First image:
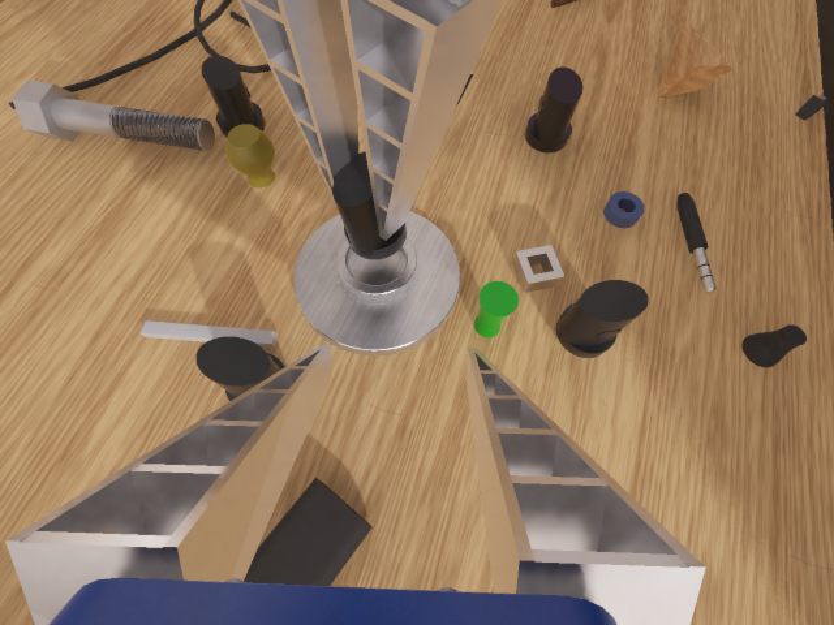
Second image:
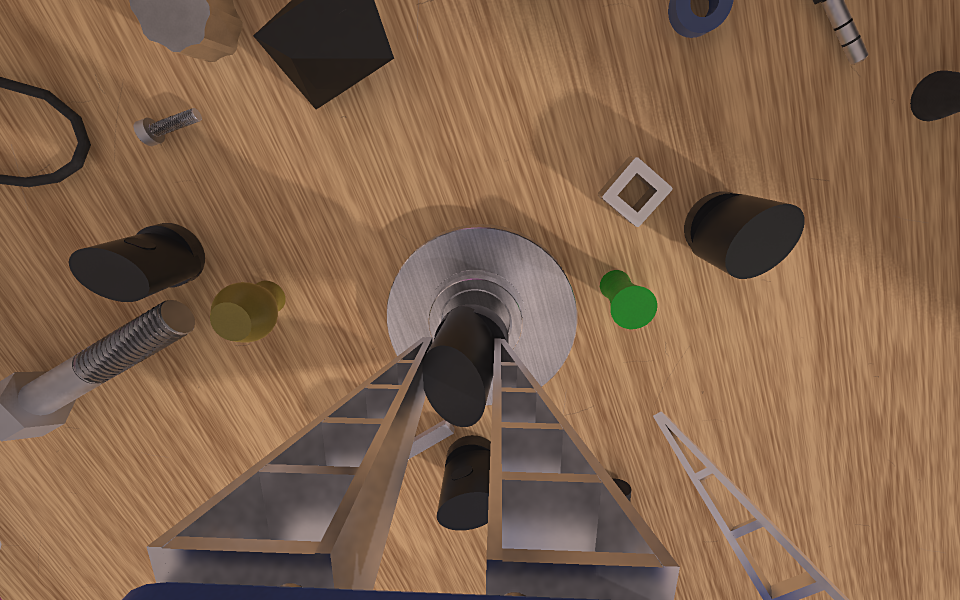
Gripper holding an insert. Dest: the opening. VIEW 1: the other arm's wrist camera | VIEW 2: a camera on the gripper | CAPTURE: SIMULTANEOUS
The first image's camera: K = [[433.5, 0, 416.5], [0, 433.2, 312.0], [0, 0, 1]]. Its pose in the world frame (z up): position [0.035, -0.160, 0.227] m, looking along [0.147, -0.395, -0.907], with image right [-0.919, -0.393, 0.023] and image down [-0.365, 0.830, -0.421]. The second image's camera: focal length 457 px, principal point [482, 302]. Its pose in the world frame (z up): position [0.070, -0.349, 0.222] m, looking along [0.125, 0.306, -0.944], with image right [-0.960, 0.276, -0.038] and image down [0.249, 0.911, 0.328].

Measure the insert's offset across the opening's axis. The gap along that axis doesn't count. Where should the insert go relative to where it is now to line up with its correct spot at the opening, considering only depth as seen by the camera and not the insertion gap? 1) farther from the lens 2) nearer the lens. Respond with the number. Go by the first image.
2

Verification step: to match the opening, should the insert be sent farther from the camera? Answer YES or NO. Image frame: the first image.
NO

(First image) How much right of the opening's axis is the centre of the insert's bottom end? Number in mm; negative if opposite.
2

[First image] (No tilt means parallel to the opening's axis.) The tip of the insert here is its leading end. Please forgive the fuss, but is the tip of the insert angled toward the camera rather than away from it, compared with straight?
Yes

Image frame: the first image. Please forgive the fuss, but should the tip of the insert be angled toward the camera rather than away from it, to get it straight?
No

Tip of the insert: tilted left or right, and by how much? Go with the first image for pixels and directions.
Right by 6.6°

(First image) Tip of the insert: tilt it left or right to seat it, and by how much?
Left by 6.6°

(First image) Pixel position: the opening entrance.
[376, 258]

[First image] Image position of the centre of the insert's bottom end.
[377, 236]

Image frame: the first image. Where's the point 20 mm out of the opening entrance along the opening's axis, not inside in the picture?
[374, 238]

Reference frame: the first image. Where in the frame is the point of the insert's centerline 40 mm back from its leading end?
[361, 181]

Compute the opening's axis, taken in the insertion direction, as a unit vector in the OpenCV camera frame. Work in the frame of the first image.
[-0.02, 0.42, 0.91]

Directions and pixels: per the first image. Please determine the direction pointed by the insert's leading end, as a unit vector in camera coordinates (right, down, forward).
[0.10, 0.45, 0.89]

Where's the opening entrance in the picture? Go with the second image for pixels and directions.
[475, 324]

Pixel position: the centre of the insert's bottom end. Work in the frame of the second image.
[473, 335]

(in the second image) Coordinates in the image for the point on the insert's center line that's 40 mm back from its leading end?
[454, 384]

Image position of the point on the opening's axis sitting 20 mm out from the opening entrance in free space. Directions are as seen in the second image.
[472, 341]

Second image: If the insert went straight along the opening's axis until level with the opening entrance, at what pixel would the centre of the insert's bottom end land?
[476, 319]

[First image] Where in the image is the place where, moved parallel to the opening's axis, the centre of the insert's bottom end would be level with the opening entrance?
[379, 256]
